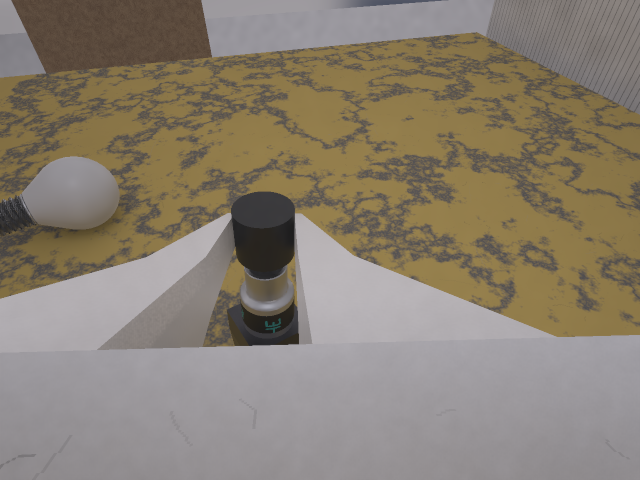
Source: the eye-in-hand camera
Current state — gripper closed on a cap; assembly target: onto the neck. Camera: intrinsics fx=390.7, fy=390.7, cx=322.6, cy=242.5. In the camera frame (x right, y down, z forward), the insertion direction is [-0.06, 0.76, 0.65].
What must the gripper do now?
It's lined up and straight, so guide it straight on.
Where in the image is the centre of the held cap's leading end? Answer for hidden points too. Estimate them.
(265, 252)
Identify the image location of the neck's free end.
(265, 264)
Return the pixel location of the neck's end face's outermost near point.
(266, 279)
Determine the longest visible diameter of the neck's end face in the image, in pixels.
44
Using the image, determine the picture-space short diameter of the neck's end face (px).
30
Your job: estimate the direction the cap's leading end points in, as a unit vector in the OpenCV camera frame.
[-0.05, 0.76, 0.65]
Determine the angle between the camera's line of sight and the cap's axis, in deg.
48.2
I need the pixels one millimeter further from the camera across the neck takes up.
1.6
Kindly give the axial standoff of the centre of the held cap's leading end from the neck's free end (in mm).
7.2
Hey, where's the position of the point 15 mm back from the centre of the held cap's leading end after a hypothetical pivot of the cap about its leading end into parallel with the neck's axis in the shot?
(264, 223)
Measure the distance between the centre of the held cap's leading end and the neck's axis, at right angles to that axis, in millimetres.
0.3
